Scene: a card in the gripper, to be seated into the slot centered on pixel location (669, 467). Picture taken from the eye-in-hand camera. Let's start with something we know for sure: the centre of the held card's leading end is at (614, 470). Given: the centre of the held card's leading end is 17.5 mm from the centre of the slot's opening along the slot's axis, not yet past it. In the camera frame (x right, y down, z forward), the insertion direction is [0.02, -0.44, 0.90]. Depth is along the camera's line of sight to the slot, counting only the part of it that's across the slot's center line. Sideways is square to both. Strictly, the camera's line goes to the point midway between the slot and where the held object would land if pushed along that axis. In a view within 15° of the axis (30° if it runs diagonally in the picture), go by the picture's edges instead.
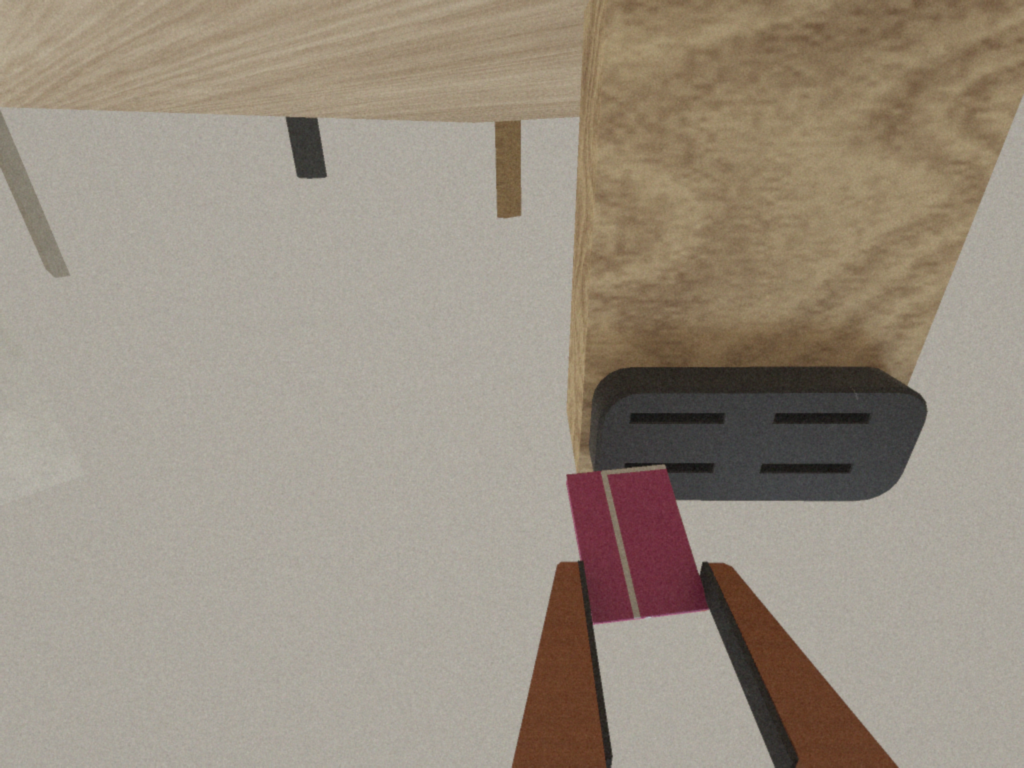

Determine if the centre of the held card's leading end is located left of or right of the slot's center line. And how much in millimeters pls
13.2 mm left
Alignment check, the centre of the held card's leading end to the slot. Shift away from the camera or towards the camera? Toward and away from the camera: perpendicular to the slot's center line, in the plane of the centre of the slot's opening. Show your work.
Leading end at (614, 470), slot at (669, 467)
Gap along the axis ≈ 17.5 mm
Pushed straight in, it lands at (603, 431)
Its miss has a component of 54.6 px towards the camera
Scale that way ≈ 2.97 px/mm
Offset = 54.6 / 2.97 = 18.4 mm
Final answer: away
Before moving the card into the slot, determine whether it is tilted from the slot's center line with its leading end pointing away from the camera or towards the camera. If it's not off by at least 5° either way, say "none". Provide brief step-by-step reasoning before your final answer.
If it were straight, the card would be seen about 38° from end-on
It's seen about 69° from end-on
Its tail end leans 69 - 38 = 31° away from the camera, so its leading end points towards the camera
Final answer: towards
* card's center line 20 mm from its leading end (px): (636, 556)
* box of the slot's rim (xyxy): [624, 463, 714, 472]
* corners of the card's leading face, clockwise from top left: (565, 474), (664, 464), (662, 467), (564, 477)
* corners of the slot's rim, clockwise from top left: (625, 463), (714, 463), (712, 472), (624, 471)
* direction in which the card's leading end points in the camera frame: [-0.11, -0.83, 0.55]
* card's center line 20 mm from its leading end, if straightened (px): (631, 531)
